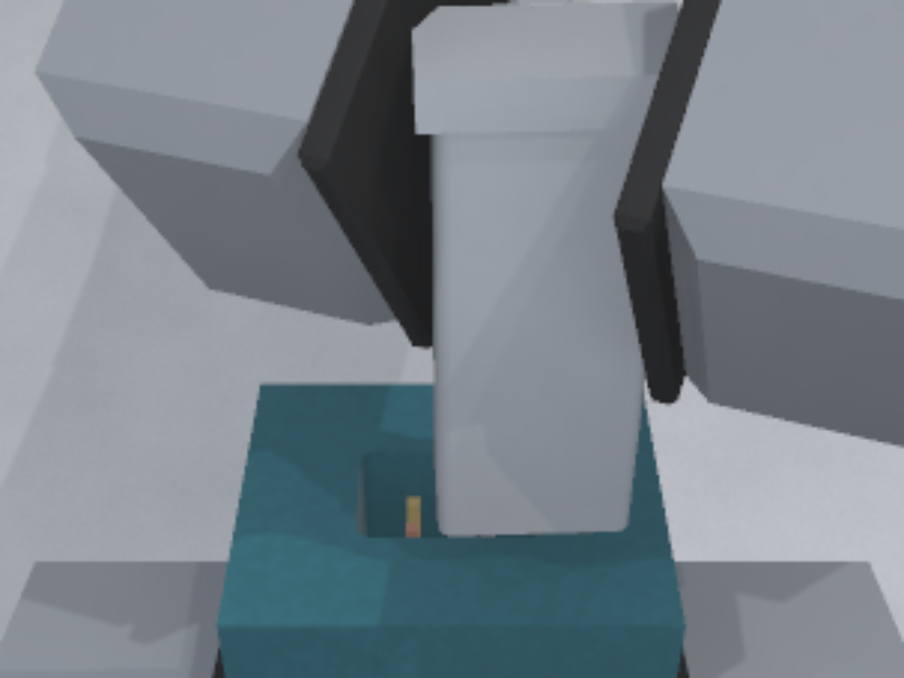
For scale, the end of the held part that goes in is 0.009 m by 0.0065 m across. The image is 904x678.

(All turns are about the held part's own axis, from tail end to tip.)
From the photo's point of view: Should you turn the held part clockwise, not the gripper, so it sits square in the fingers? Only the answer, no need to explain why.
yes

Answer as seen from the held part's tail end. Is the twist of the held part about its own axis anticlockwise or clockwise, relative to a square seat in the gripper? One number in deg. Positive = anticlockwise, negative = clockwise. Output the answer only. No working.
25

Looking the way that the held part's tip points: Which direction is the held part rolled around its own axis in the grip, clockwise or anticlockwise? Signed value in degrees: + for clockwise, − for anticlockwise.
-25
